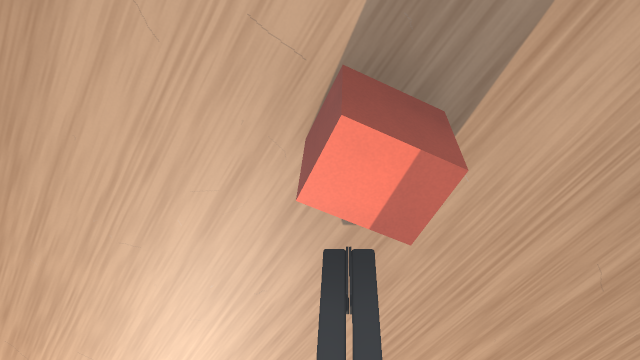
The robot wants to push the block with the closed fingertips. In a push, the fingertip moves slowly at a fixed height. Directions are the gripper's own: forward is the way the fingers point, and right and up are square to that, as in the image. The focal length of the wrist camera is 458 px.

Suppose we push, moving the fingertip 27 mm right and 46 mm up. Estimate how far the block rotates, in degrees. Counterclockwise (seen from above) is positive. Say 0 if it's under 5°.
51
